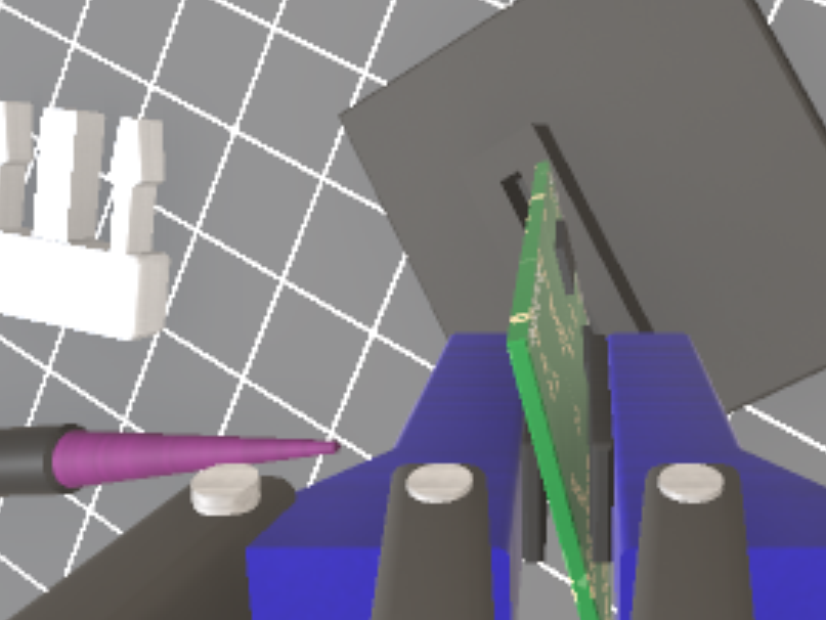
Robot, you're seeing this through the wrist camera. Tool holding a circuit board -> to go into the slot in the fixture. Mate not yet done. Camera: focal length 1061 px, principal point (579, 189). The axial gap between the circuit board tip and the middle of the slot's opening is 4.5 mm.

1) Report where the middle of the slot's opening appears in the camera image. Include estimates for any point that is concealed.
(561, 278)
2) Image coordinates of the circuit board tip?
(569, 270)
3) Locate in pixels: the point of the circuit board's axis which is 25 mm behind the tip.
(567, 345)
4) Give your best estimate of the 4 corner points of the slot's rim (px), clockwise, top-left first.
(499, 181), (518, 170), (624, 378), (604, 388)
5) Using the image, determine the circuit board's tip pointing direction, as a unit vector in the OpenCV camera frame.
[0.00, -0.26, 0.97]
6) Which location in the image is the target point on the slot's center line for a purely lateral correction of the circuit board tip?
(549, 282)
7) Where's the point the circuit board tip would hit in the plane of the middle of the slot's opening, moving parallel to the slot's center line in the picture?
(580, 266)
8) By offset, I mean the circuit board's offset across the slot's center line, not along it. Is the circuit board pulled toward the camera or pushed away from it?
pulled
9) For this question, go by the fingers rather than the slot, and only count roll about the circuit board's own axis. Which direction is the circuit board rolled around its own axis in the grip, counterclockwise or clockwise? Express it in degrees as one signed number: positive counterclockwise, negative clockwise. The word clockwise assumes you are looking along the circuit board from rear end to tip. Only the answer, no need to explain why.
13
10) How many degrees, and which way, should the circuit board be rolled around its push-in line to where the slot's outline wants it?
18° counterclockwise.
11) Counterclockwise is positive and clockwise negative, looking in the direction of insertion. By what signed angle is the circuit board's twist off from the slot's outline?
-18°
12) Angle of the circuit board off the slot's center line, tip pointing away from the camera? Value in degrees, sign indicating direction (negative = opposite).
14
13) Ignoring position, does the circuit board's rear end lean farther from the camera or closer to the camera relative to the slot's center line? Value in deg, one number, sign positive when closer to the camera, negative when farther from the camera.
14
